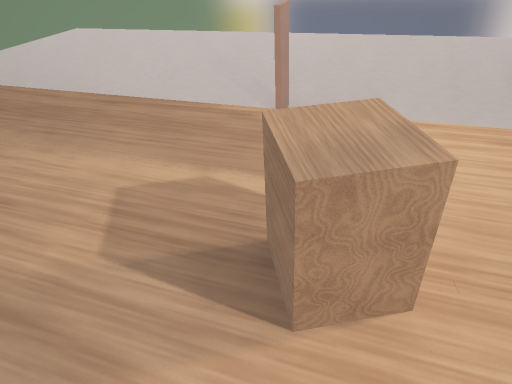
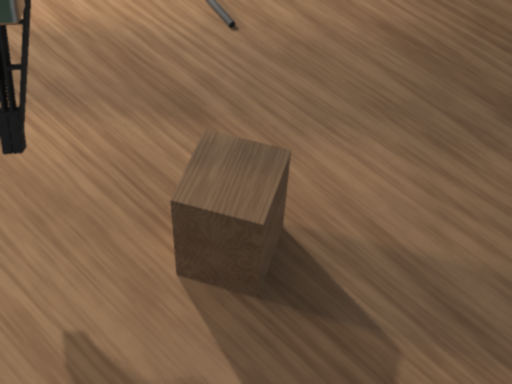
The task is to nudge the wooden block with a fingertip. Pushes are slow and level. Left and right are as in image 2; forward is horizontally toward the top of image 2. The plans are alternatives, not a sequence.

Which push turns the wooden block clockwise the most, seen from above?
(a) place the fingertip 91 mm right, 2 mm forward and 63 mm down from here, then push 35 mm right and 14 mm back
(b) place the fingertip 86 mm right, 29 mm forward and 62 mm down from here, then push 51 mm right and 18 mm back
(b)
